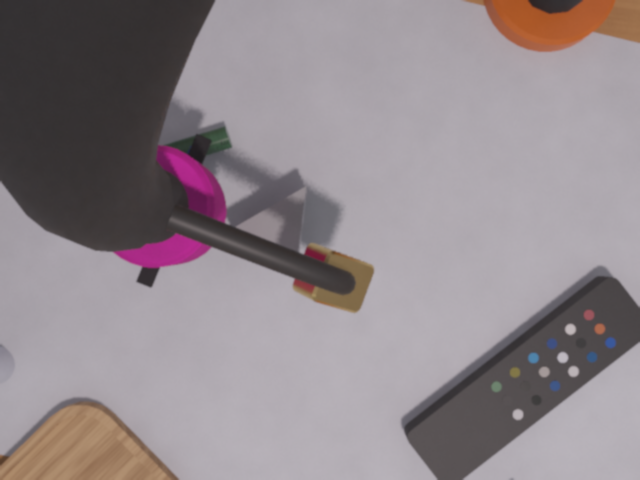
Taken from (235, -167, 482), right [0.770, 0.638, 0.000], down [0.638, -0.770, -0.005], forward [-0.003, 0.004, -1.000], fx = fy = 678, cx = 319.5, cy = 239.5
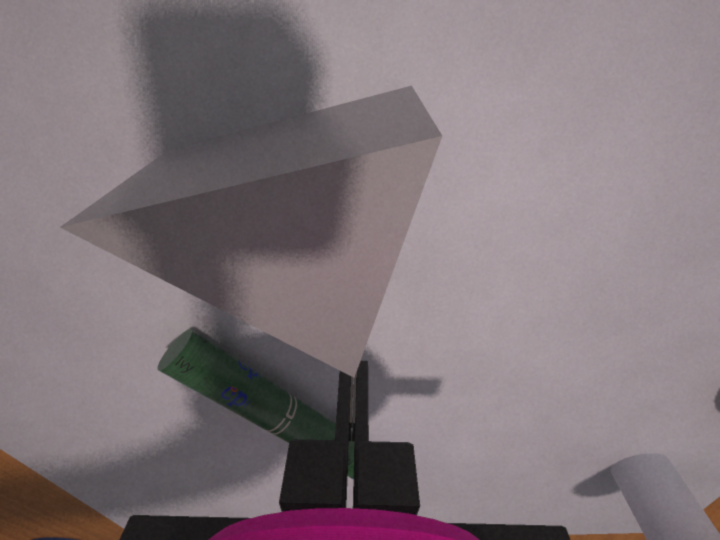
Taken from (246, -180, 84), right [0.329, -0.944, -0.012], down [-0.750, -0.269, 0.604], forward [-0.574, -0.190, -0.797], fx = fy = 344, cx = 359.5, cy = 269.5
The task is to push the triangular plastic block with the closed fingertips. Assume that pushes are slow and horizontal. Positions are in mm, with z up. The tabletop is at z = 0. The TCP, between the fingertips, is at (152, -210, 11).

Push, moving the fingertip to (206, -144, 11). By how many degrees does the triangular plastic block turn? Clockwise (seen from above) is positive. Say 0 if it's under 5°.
14

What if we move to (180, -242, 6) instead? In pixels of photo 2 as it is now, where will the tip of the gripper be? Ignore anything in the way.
(477, 329)
